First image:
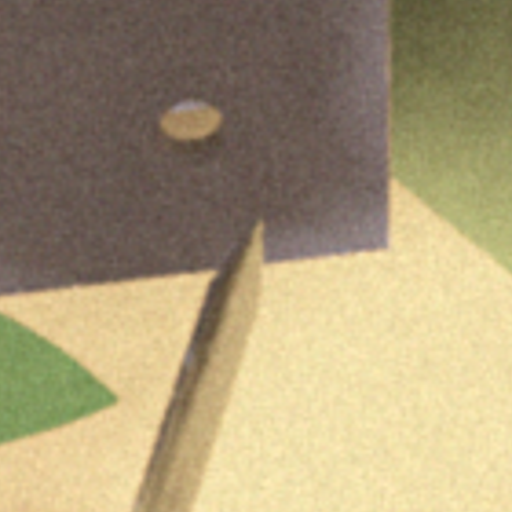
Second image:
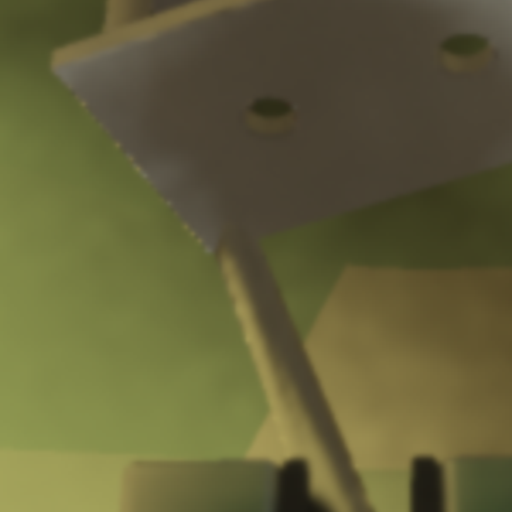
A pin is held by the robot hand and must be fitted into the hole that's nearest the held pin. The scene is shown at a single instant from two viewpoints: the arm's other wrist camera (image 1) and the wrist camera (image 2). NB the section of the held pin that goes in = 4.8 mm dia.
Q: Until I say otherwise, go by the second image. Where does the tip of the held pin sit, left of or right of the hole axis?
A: left
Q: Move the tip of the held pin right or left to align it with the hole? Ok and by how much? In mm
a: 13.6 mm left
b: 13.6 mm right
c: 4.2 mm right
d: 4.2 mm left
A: c
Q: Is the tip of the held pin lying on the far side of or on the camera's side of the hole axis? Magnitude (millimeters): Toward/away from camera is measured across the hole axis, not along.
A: 2.5 mm to the far side
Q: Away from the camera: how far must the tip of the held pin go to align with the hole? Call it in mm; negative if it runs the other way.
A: -2.5
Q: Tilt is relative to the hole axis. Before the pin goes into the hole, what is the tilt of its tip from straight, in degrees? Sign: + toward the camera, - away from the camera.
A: -27°
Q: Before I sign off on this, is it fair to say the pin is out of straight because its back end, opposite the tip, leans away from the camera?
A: No
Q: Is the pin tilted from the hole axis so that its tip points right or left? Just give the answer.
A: left
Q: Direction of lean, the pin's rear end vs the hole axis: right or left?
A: right
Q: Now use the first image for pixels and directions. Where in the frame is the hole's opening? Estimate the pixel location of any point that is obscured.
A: (192,133)
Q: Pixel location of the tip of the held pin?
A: (258,222)
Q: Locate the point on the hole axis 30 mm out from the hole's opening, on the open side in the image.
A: (217,361)
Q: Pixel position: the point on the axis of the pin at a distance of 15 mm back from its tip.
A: (208,373)
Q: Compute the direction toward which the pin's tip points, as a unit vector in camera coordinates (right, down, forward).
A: [0.31, -0.90, 0.31]
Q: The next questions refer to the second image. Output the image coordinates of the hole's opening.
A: (269,119)
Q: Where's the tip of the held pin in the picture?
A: (227,224)
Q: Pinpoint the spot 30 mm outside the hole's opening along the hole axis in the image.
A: (261,332)
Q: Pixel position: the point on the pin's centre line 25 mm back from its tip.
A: (268,327)
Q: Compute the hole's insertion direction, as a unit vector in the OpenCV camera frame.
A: [-0.04, -0.76, 0.64]
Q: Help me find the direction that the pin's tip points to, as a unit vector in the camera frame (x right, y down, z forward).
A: [-0.27, -0.39, 0.88]
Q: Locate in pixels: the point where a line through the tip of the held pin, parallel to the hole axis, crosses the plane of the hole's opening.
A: (232,132)
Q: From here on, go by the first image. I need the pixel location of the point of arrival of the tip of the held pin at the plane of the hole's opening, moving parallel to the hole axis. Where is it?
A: (245,125)
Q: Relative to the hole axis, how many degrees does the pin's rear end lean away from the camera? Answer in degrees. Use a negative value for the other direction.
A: 18
